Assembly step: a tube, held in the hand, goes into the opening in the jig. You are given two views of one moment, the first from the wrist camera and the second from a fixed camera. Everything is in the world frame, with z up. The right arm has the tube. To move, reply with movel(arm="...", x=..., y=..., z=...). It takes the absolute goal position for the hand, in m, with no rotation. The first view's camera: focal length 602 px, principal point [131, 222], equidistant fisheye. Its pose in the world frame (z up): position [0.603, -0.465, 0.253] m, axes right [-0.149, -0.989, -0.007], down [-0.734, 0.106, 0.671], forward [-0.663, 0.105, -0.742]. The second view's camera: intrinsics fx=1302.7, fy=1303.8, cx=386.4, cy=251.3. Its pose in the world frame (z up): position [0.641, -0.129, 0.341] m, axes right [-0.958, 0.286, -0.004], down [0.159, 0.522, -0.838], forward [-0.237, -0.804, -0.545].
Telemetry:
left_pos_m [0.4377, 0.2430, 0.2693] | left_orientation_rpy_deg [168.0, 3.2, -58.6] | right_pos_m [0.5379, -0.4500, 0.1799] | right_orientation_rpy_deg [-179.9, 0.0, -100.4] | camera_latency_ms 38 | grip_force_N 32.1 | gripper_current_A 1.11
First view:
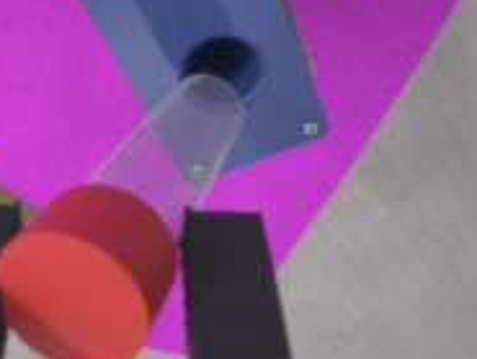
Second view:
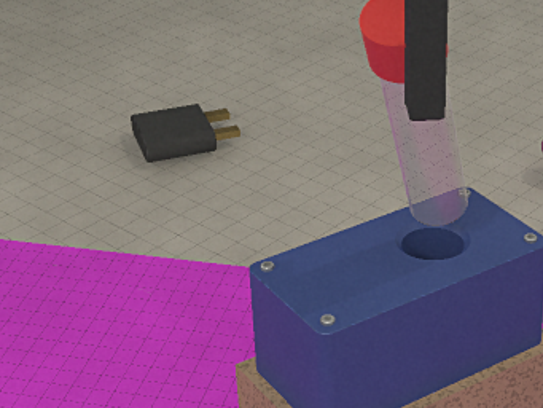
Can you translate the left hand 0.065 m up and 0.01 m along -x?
movel(arm="left", x=0.4277, y=0.2430, z=0.3343)
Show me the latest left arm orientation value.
[168.0, 3.2, -58.6]
